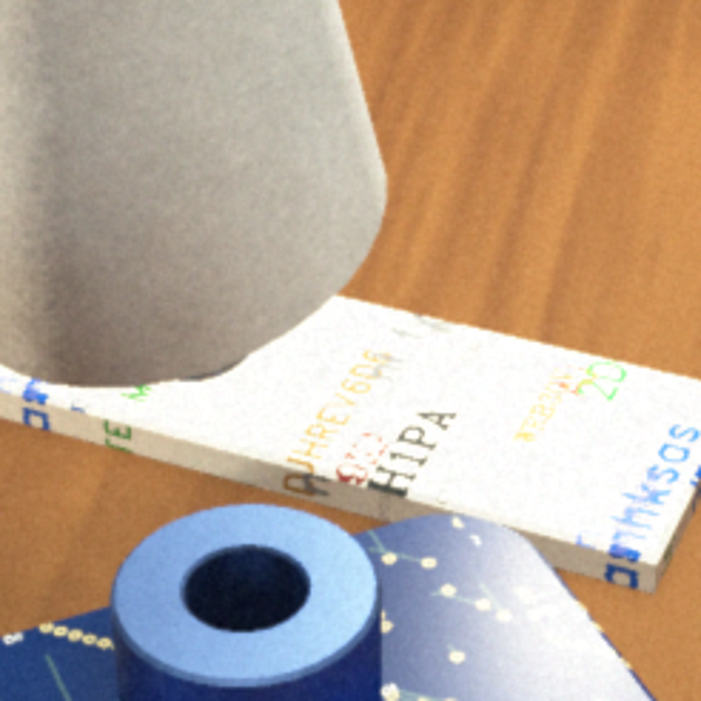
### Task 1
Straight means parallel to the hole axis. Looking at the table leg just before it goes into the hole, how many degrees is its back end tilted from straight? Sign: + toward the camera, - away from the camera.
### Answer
+8°

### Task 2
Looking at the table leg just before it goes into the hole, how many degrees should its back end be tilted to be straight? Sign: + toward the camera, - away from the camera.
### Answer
-8°

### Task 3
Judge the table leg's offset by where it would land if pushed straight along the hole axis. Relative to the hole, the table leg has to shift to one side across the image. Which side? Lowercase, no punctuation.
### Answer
right

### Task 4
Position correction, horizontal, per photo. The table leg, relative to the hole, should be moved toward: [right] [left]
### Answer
Right

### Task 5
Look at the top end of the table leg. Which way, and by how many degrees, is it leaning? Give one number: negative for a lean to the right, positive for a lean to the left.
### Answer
+12°

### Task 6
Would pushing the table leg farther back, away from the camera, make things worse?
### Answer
No
